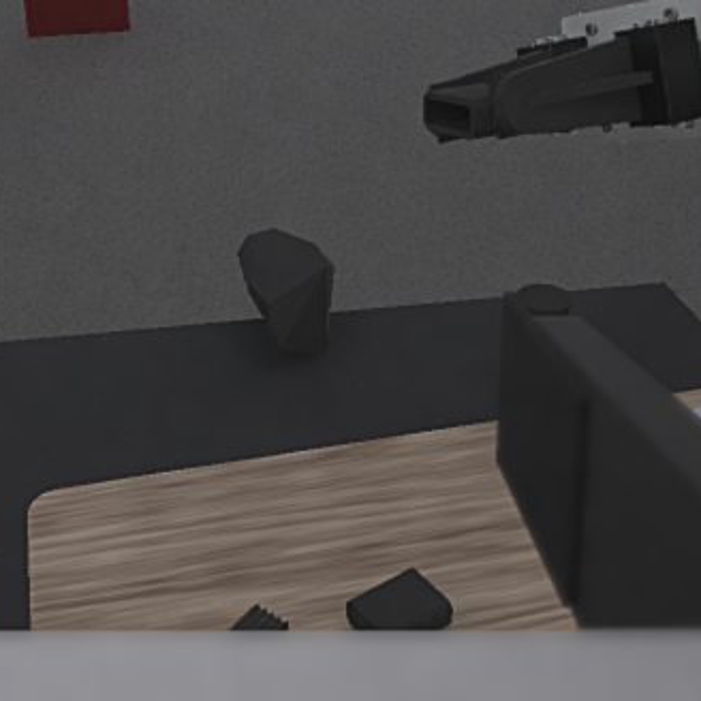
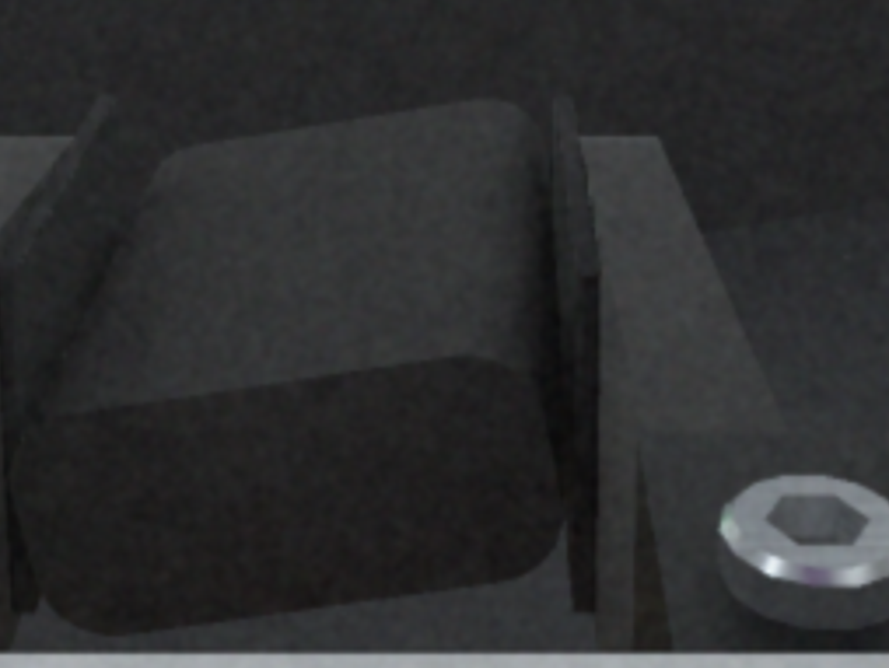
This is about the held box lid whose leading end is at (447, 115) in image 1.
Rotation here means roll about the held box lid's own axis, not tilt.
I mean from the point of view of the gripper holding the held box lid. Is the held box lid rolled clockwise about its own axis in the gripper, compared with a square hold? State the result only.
No
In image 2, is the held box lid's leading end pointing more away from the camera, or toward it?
Away
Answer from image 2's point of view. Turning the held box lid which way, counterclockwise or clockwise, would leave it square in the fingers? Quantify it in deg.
Clockwise, 11°
